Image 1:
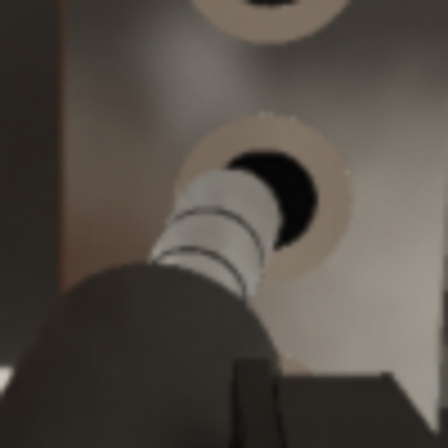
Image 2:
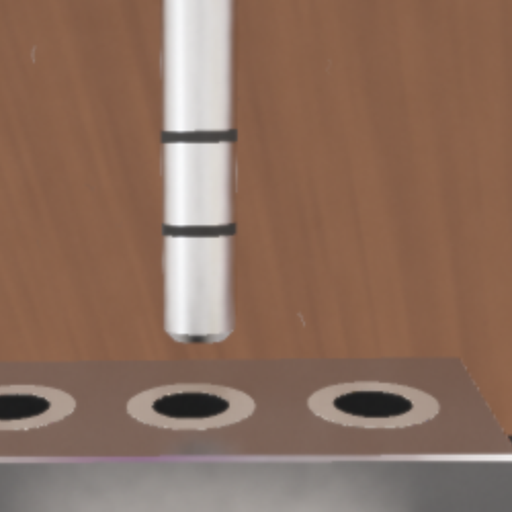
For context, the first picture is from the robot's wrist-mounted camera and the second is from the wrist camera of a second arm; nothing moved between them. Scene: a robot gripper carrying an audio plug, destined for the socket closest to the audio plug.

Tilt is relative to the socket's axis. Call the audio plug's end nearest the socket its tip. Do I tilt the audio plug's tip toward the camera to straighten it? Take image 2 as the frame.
No.
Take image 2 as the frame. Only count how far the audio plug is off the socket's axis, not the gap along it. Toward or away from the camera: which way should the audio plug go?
Toward the camera
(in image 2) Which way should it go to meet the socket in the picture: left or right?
Left
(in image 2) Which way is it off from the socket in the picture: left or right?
Right
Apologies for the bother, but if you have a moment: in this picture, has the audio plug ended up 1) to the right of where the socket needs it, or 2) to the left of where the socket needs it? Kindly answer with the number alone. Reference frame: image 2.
1
